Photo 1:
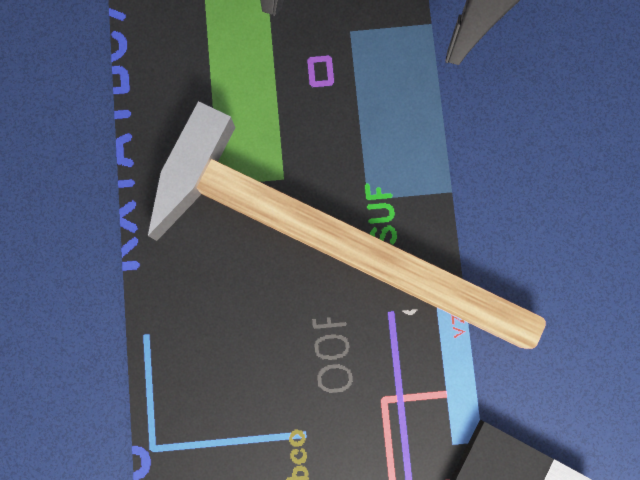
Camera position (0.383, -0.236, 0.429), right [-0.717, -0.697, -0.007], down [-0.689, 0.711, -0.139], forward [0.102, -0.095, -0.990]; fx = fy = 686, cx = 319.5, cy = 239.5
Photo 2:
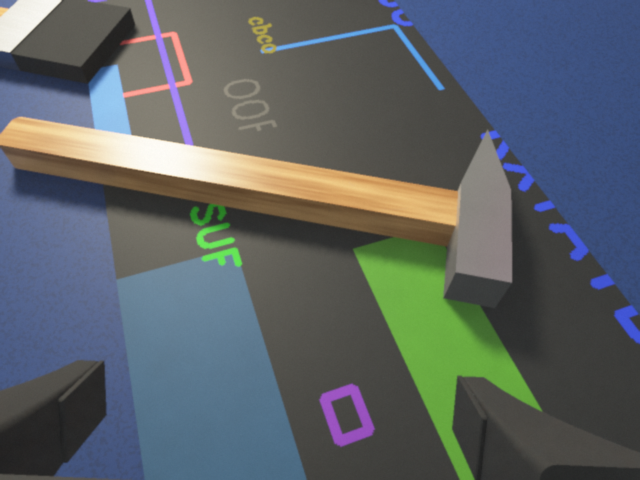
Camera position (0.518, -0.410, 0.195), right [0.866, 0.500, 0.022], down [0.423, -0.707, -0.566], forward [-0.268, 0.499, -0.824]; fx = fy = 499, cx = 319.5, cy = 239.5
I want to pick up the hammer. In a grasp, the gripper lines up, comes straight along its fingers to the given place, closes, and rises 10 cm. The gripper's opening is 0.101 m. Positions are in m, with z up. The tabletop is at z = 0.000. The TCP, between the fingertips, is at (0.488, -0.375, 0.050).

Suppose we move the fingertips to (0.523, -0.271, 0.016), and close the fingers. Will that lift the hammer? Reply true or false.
true
